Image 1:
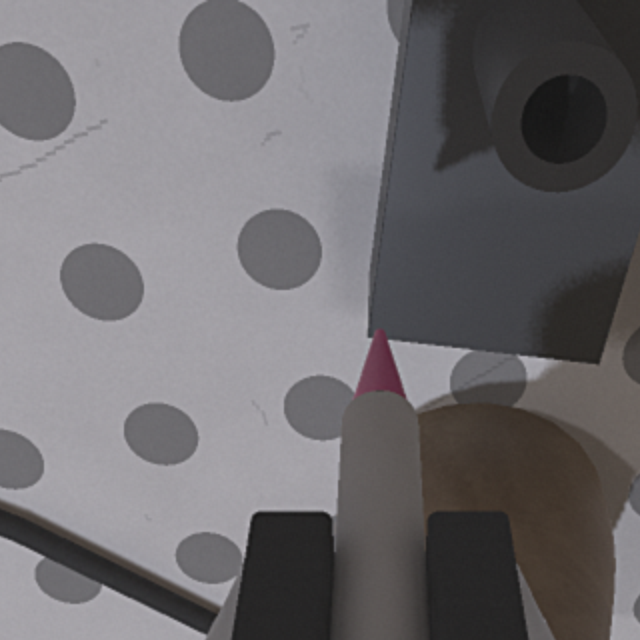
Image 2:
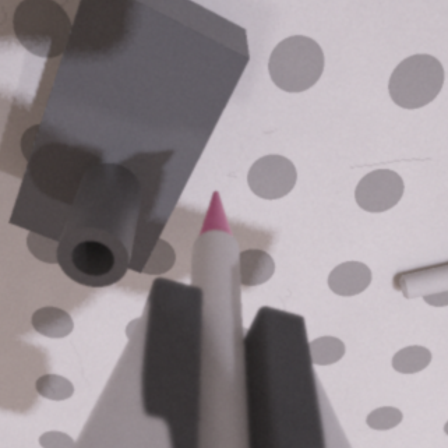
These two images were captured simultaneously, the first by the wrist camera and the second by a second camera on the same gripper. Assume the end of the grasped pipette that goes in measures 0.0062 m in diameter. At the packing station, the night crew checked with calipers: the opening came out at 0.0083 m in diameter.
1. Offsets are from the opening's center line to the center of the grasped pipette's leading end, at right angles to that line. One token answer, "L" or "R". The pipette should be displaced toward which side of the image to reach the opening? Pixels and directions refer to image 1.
R
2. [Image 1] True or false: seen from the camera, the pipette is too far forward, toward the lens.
False
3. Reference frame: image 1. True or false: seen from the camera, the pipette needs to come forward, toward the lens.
True
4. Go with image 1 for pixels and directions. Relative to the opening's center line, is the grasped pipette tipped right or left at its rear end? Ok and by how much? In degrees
0°
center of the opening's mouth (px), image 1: (564, 120)
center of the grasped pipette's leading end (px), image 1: (380, 333)
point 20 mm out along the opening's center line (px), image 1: (598, 194)
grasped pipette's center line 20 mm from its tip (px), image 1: (380, 433)
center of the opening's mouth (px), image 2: (93, 258)
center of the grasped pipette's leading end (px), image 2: (215, 193)
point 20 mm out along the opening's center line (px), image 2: (75, 324)
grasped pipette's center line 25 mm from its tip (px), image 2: (215, 275)
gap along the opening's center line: 1.8 mm
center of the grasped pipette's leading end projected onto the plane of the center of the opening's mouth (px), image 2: (215, 189)
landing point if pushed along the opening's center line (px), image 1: (380, 326)
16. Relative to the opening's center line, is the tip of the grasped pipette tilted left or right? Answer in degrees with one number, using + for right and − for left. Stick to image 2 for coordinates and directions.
0
